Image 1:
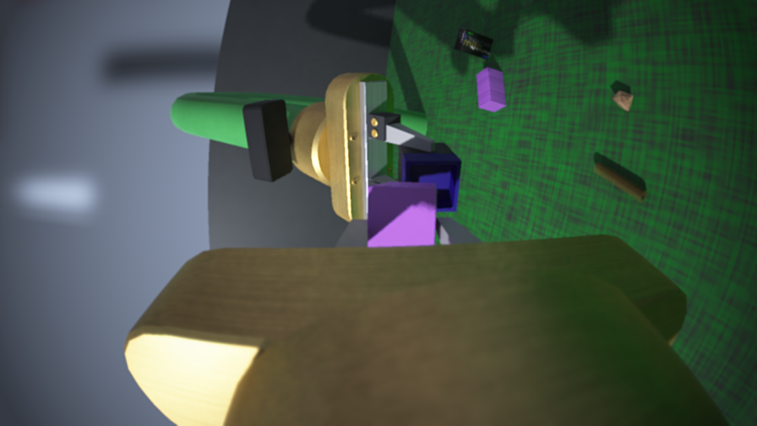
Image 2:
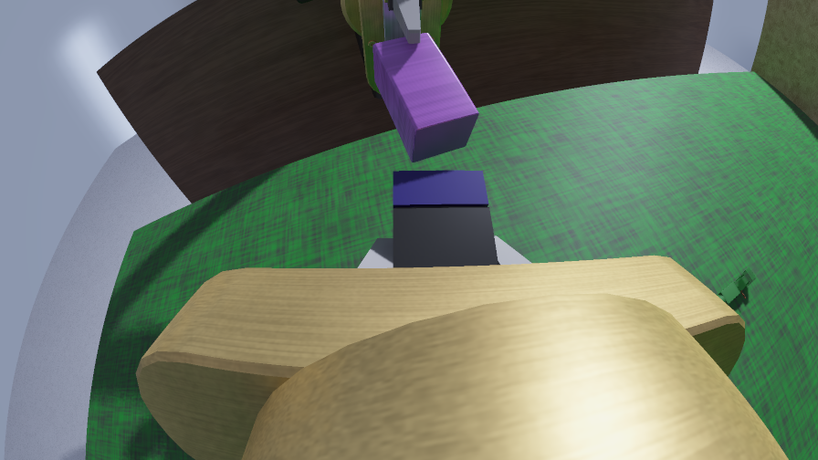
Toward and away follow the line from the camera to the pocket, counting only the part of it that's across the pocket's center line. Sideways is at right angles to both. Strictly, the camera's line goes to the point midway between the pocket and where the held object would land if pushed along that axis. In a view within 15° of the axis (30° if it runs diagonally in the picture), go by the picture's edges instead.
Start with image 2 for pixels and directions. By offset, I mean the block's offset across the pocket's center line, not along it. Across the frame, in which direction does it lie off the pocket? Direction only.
right
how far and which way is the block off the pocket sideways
5.8 mm right
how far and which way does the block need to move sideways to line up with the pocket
5.8 mm left
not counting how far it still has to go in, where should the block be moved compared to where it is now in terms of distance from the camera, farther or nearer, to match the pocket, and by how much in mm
farther, 13.9 mm
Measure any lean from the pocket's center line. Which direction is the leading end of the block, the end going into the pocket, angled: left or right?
right
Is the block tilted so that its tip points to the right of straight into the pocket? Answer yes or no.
yes
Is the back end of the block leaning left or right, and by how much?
Left, 18°
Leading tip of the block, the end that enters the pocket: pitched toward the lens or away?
Away
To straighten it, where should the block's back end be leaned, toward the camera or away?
It should be leaned away from the camera.
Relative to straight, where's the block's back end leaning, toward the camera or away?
It's leaning toward the camera.
